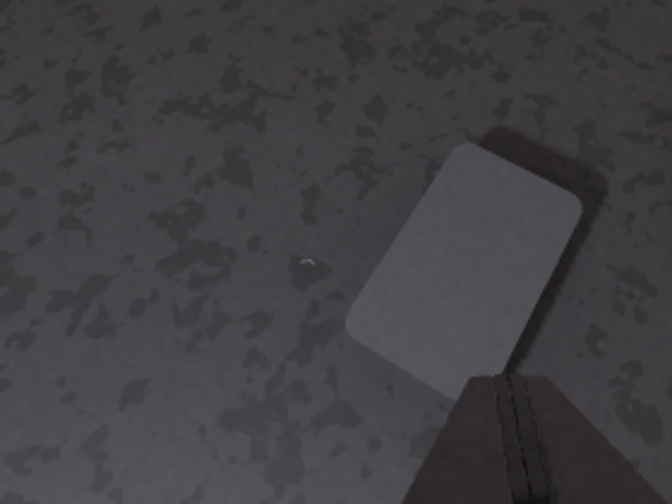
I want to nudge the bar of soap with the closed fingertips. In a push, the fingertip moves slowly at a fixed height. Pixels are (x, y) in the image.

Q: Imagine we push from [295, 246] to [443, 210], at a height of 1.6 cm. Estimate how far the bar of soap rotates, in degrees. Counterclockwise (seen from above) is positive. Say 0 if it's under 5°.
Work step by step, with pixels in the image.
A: In the image, it goes mostly right.
The center of mass is at [468, 272].
The push's line passes above the center of mass.
Pushing right, above the center of mass, turns it clockwise.
Answer: -21
